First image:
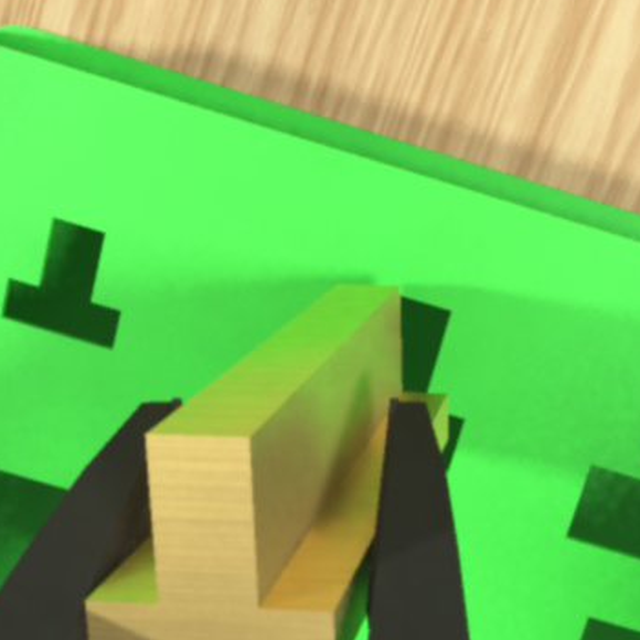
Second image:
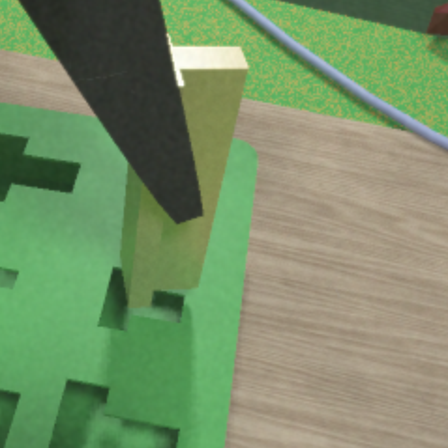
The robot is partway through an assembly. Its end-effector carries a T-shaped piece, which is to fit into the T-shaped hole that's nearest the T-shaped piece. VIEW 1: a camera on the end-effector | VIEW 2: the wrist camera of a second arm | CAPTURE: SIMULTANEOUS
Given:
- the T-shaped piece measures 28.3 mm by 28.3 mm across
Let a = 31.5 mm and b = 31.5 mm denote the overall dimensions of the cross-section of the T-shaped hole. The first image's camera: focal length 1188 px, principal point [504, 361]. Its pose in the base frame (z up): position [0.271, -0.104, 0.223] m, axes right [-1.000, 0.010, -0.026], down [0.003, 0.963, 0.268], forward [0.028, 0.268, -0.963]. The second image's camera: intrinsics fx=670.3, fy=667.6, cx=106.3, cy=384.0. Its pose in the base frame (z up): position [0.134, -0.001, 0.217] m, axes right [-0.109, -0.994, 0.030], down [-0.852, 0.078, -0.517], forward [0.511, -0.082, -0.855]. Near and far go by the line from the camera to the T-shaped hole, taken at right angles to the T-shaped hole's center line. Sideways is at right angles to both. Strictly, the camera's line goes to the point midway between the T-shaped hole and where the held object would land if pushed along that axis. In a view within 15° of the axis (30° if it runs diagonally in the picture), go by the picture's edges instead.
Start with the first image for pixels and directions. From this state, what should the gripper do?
Tilt the T-shaped piece's rear end 4 deg right, pivoting on its tip. Twist it 17 deg clockwise, as seen from its rear end. Move the T-shaped piece 4.9 mm right and 4.1 mm away from the camera. Then push it straight in.

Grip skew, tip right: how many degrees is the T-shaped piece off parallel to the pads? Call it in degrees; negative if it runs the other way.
5
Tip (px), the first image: [370, 361]
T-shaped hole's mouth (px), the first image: [392, 376]
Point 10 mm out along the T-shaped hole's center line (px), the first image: [386, 391]
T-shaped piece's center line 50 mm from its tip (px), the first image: [298, 447]
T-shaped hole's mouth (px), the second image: [143, 302]
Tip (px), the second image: [159, 279]
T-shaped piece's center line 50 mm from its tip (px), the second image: [176, 173]
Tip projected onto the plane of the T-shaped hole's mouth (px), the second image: [157, 295]
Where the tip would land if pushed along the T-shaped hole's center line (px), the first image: [377, 346]
